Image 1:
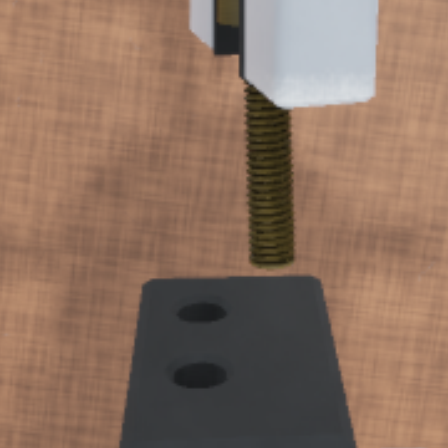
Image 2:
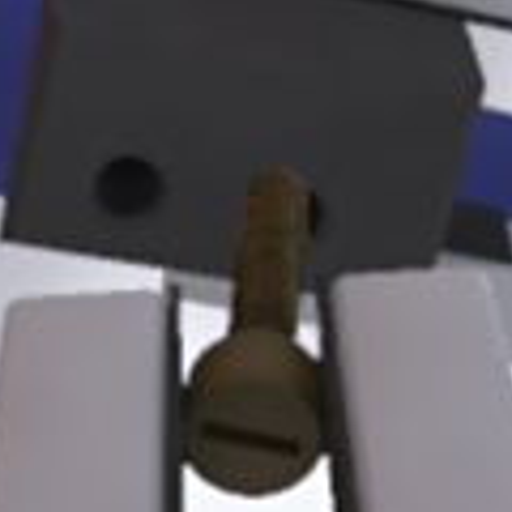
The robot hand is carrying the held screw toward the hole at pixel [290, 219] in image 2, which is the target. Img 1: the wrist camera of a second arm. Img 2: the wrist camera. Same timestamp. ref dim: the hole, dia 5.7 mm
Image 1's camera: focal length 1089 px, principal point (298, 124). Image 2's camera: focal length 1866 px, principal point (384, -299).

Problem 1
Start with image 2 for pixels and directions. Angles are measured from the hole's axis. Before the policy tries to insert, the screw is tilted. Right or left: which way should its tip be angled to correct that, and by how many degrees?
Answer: Left, 5 degrees

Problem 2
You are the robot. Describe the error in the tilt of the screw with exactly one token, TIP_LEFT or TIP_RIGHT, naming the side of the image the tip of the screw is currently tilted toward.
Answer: TIP_RIGHT

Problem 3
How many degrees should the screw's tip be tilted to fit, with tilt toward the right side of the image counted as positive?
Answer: -5°

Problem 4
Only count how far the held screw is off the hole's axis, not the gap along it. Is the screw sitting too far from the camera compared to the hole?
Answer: No

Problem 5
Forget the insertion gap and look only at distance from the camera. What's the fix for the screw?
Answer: Move it away from the camera.

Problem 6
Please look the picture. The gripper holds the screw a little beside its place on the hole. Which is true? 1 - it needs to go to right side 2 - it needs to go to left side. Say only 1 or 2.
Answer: 1

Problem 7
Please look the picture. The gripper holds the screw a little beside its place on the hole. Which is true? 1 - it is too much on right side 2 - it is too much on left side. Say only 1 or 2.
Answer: 2
